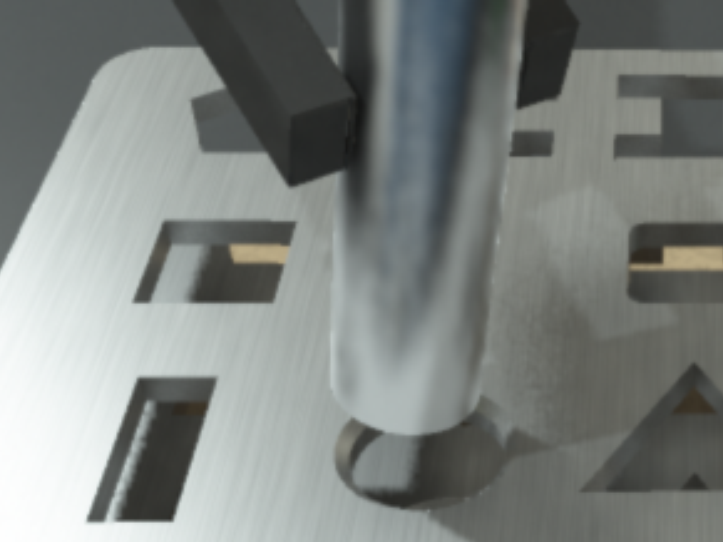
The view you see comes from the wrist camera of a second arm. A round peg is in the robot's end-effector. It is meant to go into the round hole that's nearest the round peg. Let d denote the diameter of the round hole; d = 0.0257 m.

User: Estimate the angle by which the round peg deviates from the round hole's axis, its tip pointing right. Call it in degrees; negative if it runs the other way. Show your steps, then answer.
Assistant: Tip at (405, 392)
50 mm back along its center line: (425, 121)
If it were straight, that would be at (350, 114)
The difference has a component of 72.1 px right
At about 7.45 px/mm, that's 72.1 / 7.45 = 9.7 mm
Its top leans asin(9.7 / 50) = 11° that way, so its tip points left
So: -11
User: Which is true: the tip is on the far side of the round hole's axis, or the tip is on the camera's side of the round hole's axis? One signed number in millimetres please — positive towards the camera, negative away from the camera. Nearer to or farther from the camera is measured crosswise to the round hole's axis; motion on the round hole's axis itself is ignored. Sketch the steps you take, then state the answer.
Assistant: Tip at (405, 392), round hole at (426, 446)
Gap along the axis ≈ 8.5 mm
Pushed straight in, it lands at (413, 431)
Its miss has a component of 16.3 px away from the camera
Scale that way ≈ 4.12 px/mm
Offset = 16.3 / 4.12 = 4.0 mm
So: -4.0
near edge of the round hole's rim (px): (436, 500)
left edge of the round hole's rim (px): (346, 459)
